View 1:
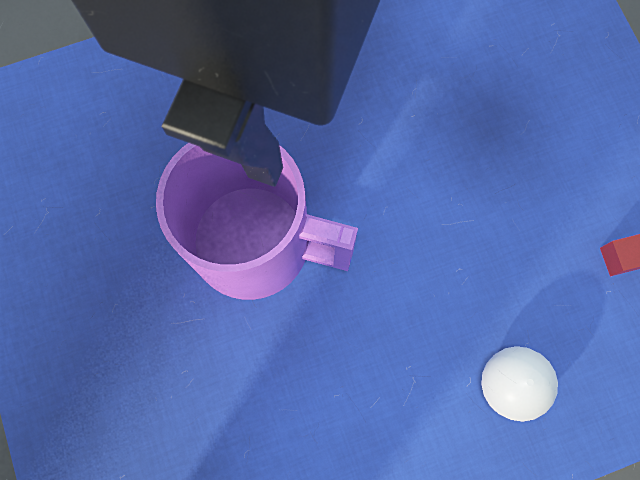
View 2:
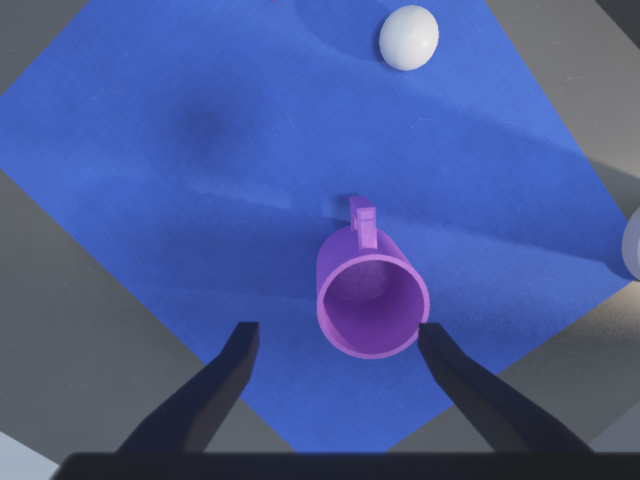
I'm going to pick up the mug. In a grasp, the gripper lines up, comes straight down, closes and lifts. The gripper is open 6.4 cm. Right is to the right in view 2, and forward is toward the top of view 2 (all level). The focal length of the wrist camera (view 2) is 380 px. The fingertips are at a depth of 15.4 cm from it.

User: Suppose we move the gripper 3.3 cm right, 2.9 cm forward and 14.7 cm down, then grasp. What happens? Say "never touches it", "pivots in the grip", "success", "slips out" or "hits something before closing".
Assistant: success
